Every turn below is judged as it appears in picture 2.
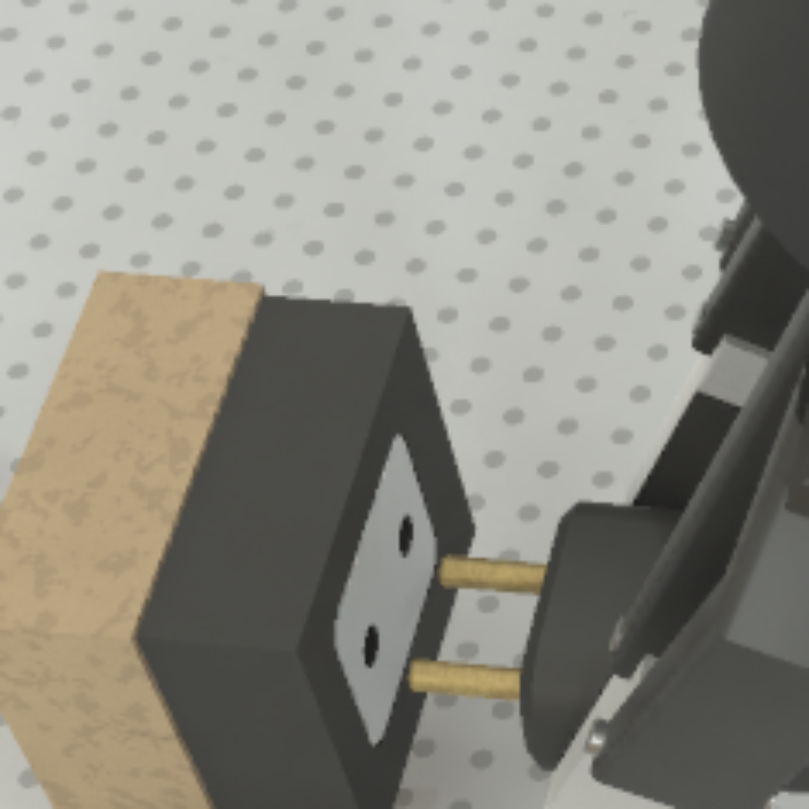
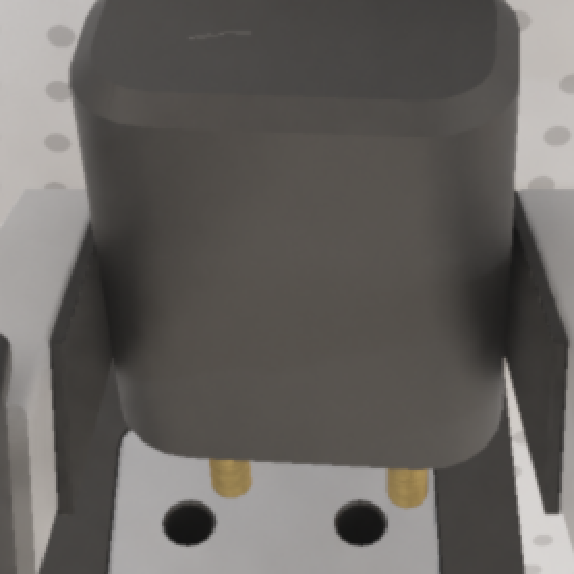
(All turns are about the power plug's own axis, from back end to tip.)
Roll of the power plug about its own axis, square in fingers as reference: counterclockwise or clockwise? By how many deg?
Clockwise, 5°
